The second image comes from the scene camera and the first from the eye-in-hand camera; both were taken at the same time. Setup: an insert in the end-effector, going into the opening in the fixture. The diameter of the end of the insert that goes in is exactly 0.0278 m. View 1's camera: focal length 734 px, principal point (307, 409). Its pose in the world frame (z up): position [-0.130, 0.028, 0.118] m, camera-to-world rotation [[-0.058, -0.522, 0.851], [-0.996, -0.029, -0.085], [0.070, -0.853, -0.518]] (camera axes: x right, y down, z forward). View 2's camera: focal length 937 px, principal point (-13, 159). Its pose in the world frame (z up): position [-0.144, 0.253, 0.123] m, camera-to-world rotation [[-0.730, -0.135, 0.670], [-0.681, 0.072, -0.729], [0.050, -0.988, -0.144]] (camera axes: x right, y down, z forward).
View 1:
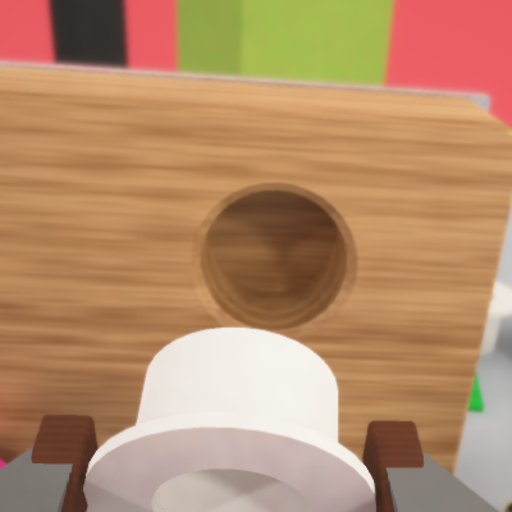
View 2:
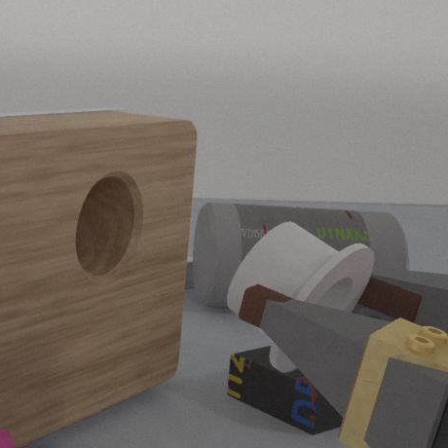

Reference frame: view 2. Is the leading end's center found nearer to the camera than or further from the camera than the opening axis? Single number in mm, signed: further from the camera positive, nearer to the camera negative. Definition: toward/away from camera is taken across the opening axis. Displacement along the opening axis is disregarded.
-5.6

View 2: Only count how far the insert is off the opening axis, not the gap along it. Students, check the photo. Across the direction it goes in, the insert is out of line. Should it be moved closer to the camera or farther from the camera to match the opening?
Farther

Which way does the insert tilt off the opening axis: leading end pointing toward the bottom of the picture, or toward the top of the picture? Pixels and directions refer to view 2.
Up

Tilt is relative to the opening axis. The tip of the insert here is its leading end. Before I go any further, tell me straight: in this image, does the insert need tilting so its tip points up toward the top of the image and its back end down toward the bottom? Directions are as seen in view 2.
No

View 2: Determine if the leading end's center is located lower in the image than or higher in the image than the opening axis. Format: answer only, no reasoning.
Lower

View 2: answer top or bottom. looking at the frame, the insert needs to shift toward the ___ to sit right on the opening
top
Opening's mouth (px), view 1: (274, 267)
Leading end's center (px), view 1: (242, 393)
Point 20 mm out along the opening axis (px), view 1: (276, 306)
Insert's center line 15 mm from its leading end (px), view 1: (234, 481)
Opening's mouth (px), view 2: (110, 227)
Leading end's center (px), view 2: (263, 267)
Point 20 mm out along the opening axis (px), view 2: (167, 240)
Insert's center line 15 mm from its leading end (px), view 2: (311, 300)
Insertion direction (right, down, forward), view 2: [-0.73, -0.13, 0.67]
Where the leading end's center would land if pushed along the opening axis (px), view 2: (99, 229)
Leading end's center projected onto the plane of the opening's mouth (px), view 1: (246, 265)
